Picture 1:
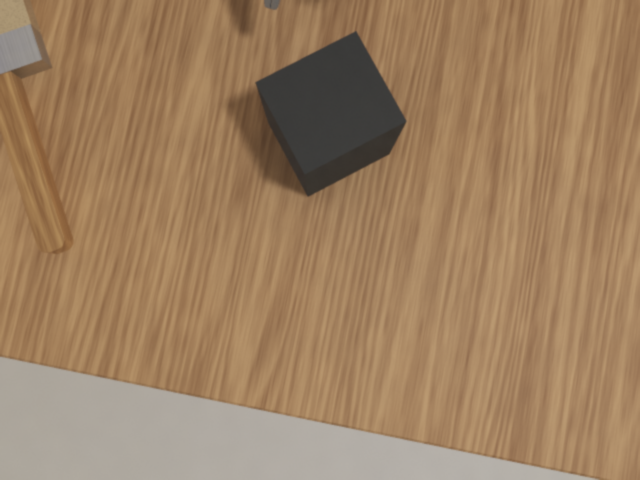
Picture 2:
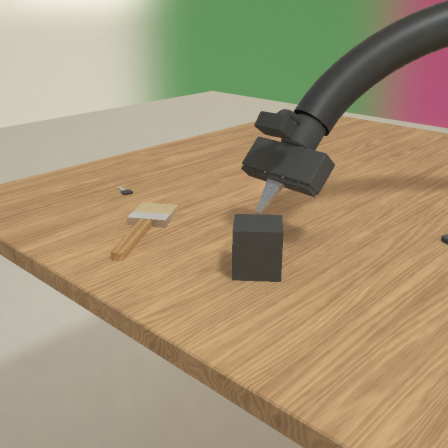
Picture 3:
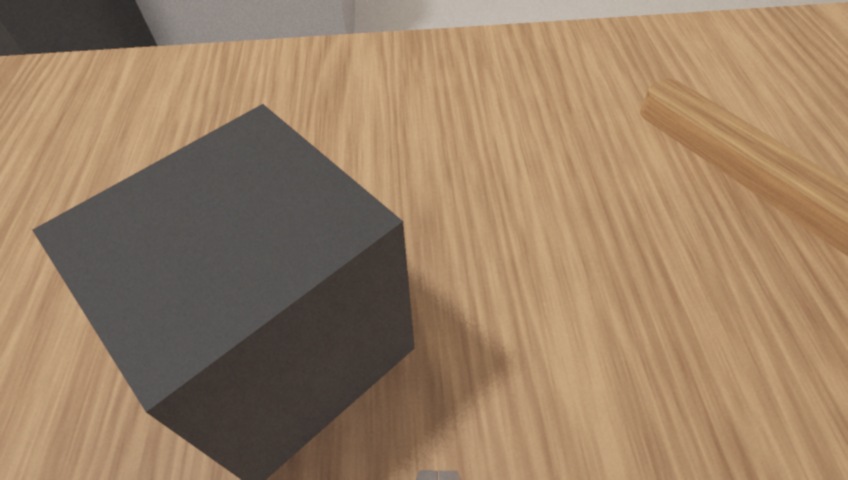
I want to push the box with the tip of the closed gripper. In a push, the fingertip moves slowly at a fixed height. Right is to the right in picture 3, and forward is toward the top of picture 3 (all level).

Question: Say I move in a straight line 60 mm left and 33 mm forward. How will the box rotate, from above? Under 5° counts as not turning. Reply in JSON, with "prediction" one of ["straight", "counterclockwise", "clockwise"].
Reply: {"prediction": "clockwise"}

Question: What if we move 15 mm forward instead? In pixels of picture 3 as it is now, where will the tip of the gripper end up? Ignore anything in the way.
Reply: [437, 400]

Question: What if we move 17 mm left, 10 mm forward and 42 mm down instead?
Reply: [374, 473]

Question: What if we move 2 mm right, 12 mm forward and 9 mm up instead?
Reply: [449, 401]

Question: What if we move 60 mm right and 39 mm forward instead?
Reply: [692, 297]

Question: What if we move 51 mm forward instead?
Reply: [435, 260]

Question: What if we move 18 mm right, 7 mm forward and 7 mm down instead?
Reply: [525, 453]
